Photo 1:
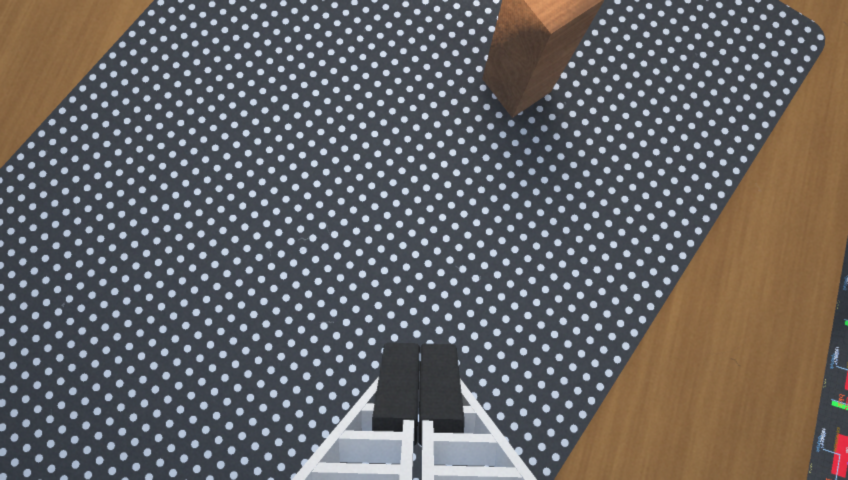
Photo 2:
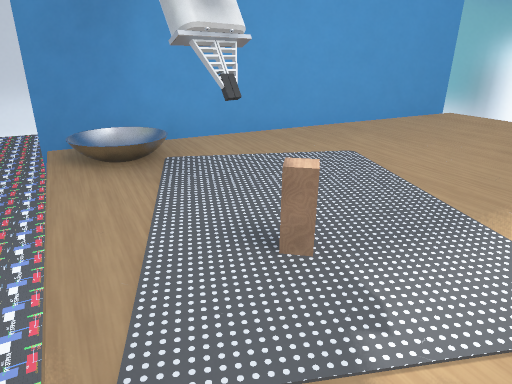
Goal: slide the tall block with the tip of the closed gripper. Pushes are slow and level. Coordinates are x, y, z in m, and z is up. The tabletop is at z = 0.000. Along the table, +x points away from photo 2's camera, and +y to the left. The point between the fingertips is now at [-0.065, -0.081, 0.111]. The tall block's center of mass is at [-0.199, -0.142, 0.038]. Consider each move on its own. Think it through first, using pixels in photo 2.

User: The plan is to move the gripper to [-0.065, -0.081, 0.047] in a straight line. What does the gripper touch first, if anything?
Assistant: Path of the gripper's tip: [233, 99] to [234, 154]
Height above the table: 0.111 m to 0.047 m
Nothing is in the way.
Answer: Nothing

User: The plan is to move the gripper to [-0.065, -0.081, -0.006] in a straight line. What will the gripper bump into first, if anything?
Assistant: Path of the gripper's tip: [233, 99] to [234, 196]
Height above the table: 0.111 m to -0.006 m
After 0.109 m, a finger hits the table at [233, 191].
Answer: The table

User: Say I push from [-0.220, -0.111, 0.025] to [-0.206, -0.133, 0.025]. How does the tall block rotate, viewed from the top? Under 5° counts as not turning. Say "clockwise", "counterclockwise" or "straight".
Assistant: Center of mass: [299, 206]
Path: [262, 232] to [288, 225]
Looking along the push, its line passes 0.001 m right of the center of mass.
That leaves almost no lever to turn it.
Answer: straight

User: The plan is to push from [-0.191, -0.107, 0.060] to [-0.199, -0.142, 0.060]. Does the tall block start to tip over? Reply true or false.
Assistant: Center of mass: [299, 206]
Path: [256, 178] to [300, 182]
The push is 0.060 m up, and the edge of the base is 0.014 m past the center of mass.
Tipping takes table friction over about 0.2, and most tables have more.
Answer: true

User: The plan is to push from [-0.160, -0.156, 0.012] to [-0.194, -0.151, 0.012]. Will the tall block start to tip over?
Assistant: Center of mass: [299, 206]
Path: [307, 215] to [306, 232]
The push is 0.012 m up, and the edge of the base is 0.015 m past the center of mass.
Tipping takes table friction over about 1.2, and most tables have less.
Answer: No
